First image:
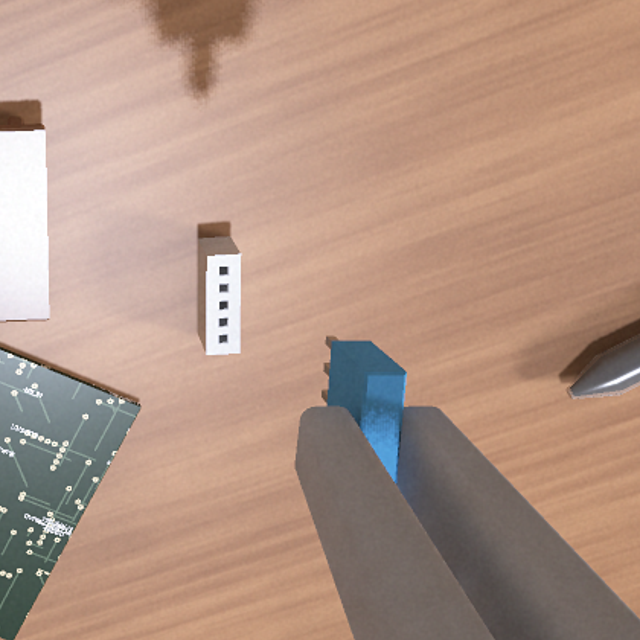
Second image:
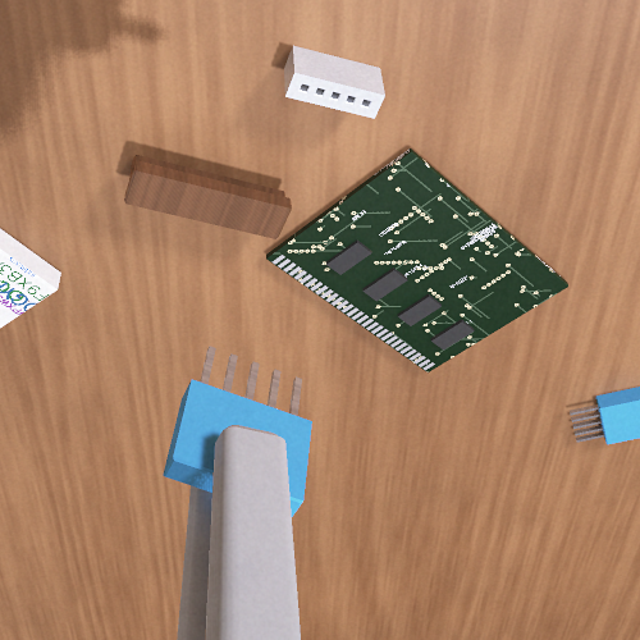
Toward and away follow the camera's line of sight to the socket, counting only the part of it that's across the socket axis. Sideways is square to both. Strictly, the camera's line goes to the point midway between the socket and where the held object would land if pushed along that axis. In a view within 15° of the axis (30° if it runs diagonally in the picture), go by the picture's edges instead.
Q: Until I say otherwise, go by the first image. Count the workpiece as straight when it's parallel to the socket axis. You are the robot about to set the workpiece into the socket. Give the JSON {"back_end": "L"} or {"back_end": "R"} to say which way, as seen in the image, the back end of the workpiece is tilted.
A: {"back_end": "R"}
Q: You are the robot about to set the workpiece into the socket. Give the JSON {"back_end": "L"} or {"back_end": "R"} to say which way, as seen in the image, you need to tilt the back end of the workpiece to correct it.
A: {"back_end": "L"}
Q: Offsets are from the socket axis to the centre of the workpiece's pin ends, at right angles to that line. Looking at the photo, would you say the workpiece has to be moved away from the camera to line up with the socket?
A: Yes
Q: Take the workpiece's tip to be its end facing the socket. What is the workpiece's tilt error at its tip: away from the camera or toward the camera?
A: The tip is off by 7° away from the camera.
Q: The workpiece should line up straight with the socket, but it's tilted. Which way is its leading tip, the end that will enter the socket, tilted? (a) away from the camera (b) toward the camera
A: a
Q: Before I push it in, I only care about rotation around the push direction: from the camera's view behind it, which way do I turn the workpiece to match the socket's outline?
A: Counterclockwise
